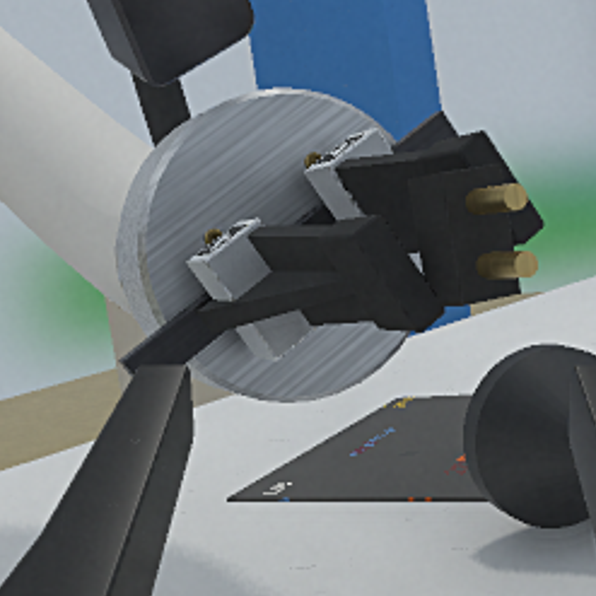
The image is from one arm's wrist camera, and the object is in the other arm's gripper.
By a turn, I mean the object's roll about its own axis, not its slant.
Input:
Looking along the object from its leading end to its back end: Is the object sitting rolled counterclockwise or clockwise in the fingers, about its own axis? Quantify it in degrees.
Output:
27 deg clockwise

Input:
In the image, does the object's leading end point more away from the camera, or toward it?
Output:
Toward

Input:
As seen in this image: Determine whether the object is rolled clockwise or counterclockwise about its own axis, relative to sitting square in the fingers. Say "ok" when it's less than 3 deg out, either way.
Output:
Clockwise

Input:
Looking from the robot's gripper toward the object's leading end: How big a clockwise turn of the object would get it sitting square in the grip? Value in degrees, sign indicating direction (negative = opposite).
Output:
27

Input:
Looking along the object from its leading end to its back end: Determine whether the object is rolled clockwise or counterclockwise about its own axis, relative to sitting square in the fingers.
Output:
Clockwise
